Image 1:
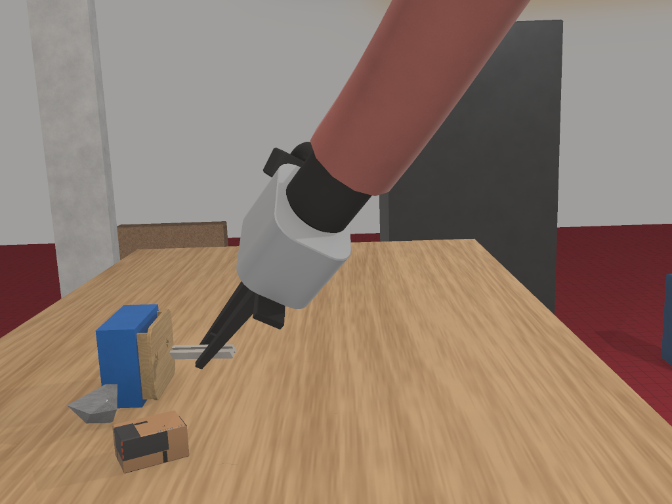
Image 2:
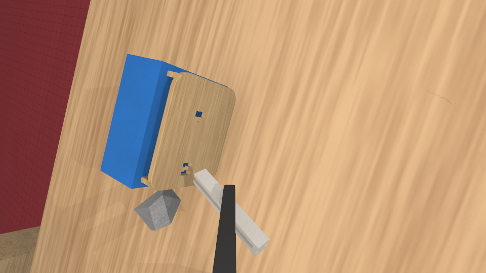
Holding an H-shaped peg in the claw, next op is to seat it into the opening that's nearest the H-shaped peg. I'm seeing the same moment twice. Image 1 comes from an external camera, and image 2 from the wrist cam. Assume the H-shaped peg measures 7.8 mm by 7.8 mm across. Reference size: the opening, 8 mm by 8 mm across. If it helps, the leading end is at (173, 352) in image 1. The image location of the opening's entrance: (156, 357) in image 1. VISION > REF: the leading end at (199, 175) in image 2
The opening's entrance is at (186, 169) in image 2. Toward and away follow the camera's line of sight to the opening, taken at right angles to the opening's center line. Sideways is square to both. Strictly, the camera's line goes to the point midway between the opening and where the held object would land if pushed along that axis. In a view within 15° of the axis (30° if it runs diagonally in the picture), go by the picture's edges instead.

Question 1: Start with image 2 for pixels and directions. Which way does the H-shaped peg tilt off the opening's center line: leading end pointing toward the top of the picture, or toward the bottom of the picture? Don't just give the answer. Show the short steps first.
Leading end at (199, 175)
50 mm back along its center line: (256, 241)
If it were straight, that would be at (275, 211)
The difference has a component of 35.8 px toward the bottom of the picture
At about 2.11 px/mm, that's 35.8 / 2.11 = 17.0 mm
Its tail end leans asin(17.0 / 50) = 20° that way, so its leading end points toward the top of the picture
=> Up
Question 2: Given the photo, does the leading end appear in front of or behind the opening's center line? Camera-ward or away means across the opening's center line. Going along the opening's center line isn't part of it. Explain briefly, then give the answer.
Image 2: leading end at (199, 175), opening at (186, 169)
Image 1: leading end at (173, 352), opening at (156, 357)
Let g be the gap along the axis, d the offset away from image 2's camera, and s the offset downward in image 2
s ≈ 0.2 mm
In image 2 it looks 8.3 mm out along the axis: 0.79 g + 0.61 d = 8.3
In image 1 it looks -3.5 mm across the axis (down is positive): 1.0 d + 0.01 s = -3.5
Solving: g = 13.2 mm, d = -3.5 mm
=> In front
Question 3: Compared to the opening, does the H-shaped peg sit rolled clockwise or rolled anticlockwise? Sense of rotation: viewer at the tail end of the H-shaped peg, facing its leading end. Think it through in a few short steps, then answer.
Across its leading end, its midline runs from (193, 178) to (204, 173)
Matched to the opening, that would run from (194, 175) to (203, 175)
So it's rolled about 29° anticlockwise
=> Anticlockwise
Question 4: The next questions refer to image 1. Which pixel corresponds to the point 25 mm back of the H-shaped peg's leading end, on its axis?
(200, 351)
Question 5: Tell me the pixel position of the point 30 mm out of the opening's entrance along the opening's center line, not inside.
(194, 356)
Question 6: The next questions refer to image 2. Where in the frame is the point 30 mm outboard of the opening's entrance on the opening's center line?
(225, 187)
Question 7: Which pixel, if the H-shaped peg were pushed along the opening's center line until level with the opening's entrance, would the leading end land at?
(183, 168)
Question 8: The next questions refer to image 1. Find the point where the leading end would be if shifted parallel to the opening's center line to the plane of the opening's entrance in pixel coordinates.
(156, 352)
